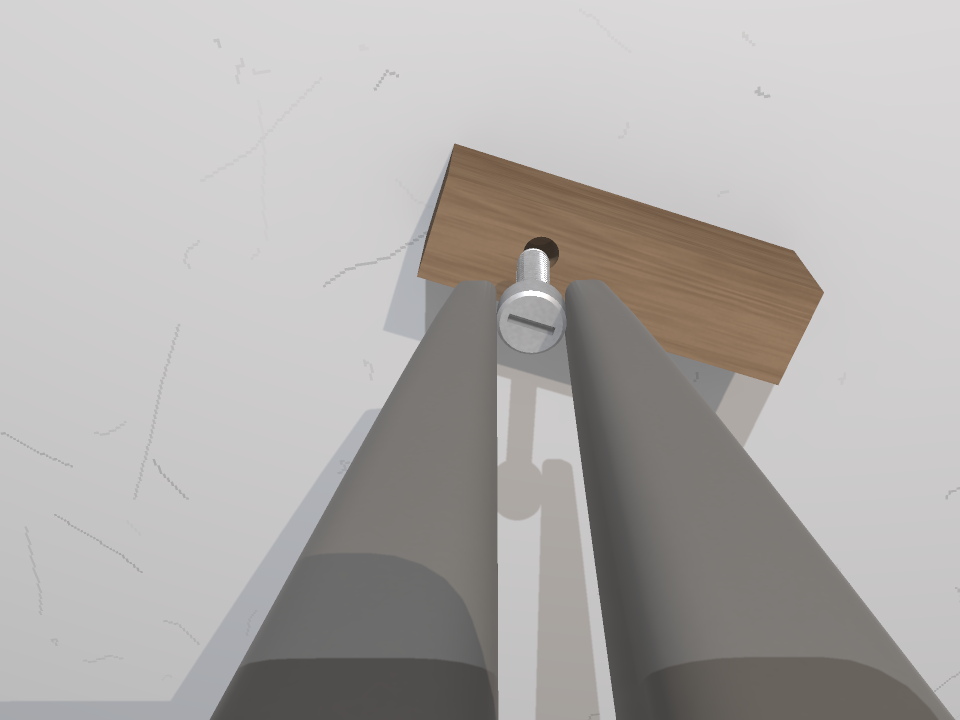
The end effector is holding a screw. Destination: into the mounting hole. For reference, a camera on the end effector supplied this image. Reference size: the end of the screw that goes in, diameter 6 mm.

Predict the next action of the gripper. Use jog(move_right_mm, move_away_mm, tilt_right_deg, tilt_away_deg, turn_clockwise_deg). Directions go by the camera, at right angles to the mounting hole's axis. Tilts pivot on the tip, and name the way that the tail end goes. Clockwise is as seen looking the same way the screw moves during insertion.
jog(1.6, 2.5, 2, -2, 0)
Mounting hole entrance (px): (541, 253)
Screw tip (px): (533, 262)
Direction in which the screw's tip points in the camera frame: [0.06, -0.46, 0.89]
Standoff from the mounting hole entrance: 11.5 mm
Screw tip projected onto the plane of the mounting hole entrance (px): (532, 242)
